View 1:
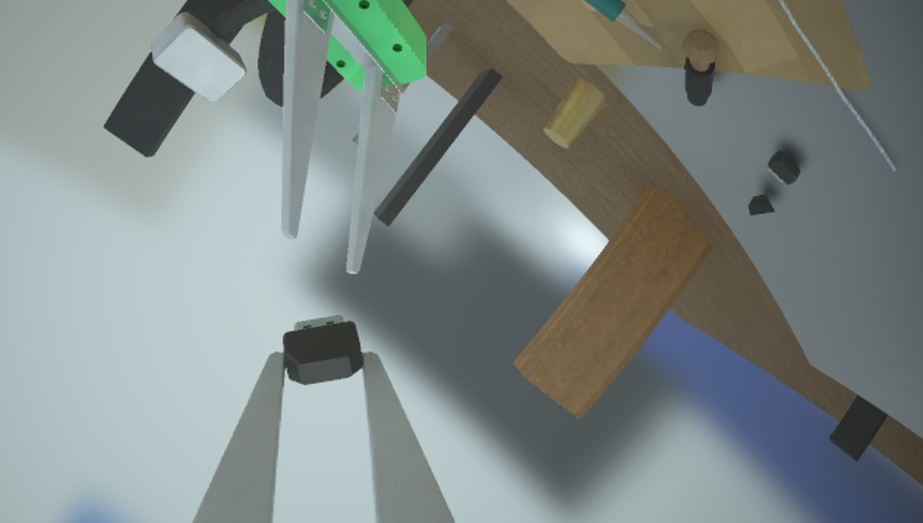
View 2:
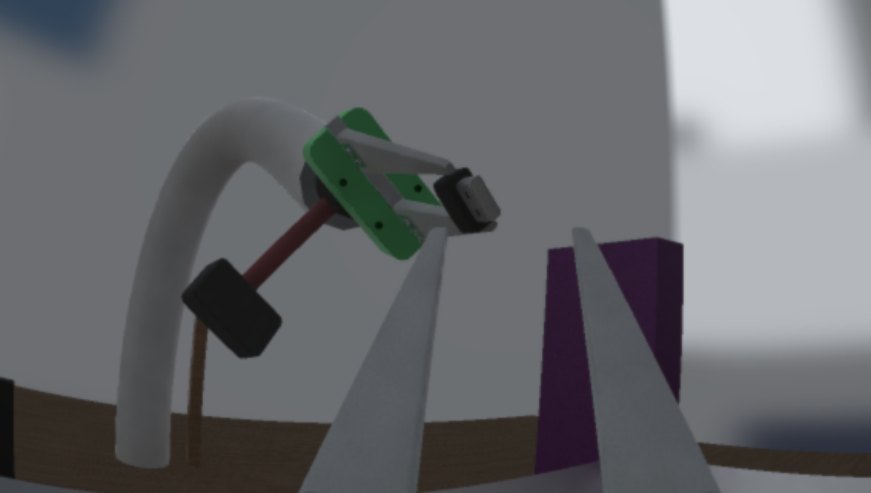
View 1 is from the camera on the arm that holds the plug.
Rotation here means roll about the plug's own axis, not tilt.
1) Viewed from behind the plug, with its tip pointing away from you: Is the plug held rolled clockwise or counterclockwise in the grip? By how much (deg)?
9° counterclockwise
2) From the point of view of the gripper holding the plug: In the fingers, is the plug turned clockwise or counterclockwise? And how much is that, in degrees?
9° counterclockwise
